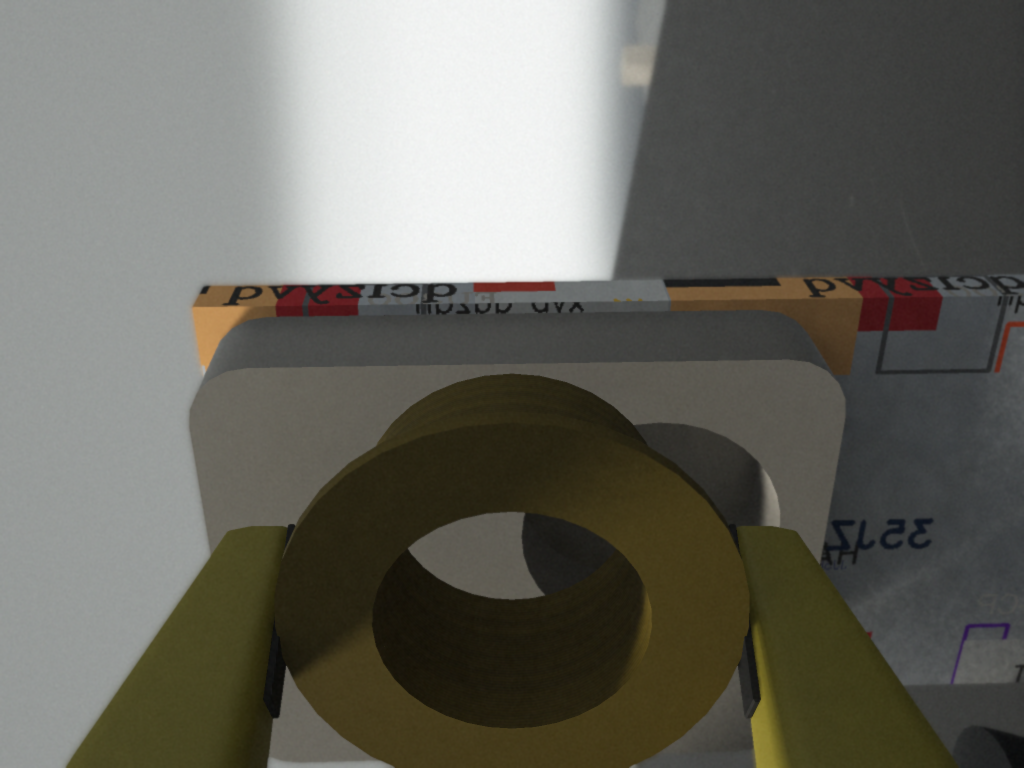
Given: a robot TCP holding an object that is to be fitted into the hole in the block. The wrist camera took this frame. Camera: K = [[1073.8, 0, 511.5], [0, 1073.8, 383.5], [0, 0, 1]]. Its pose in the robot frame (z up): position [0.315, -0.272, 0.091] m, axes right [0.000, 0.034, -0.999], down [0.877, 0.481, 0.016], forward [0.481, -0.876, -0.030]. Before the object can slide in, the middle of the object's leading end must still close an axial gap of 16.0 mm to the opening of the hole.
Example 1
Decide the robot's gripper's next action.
Move the object 17 mm right and 19 mm away from the camera. Then push it straight in.
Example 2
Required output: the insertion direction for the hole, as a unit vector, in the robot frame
[0.00, -1.00, 0.00]
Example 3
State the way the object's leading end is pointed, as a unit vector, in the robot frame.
[0.00, -1.00, -0.03]
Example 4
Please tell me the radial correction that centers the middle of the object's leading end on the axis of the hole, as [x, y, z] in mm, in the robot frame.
[16.4, 0.0, -19.5]
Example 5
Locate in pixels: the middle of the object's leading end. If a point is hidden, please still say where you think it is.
(512, 505)
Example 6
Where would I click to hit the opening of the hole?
(650, 533)
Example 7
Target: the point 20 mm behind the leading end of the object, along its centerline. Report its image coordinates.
(512, 622)
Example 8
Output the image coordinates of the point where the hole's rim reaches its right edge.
(779, 514)
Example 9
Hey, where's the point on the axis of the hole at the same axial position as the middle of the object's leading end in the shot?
(670, 612)
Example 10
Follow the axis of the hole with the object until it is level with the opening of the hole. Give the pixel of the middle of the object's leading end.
(507, 433)
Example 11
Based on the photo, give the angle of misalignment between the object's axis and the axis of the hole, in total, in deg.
2 degrees
